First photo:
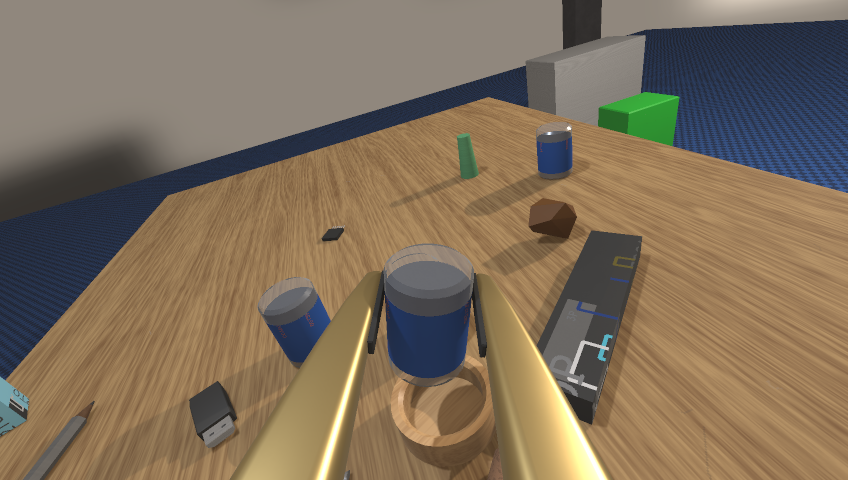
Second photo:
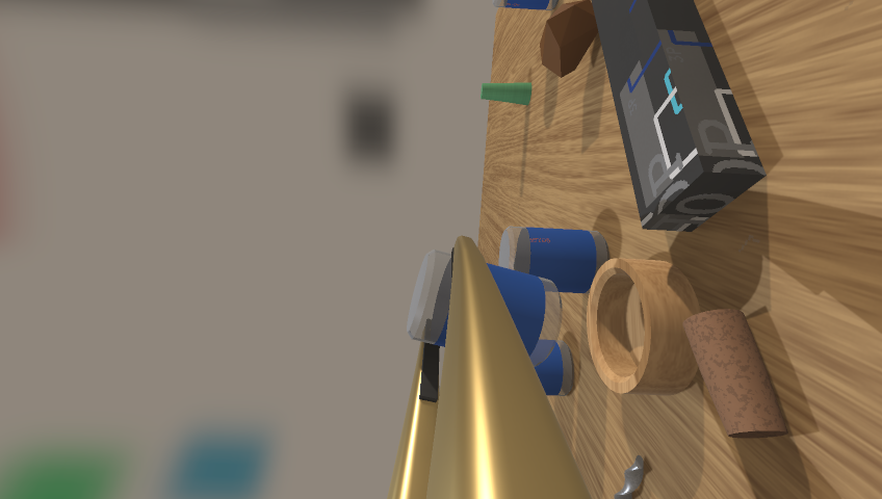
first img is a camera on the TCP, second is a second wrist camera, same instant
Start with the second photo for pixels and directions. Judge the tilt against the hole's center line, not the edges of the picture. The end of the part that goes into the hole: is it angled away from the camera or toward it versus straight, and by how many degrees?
Away from the camera, 8°

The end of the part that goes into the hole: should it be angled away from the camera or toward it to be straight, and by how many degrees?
Toward the camera, 8°

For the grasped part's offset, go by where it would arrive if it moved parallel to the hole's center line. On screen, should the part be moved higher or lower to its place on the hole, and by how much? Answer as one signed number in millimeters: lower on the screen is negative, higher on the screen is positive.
+1 mm

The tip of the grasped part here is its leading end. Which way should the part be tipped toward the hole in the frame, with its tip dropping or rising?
rising

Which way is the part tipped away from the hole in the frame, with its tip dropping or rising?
dropping

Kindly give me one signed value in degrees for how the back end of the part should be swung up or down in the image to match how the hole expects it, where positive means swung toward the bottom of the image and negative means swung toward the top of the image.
+10°
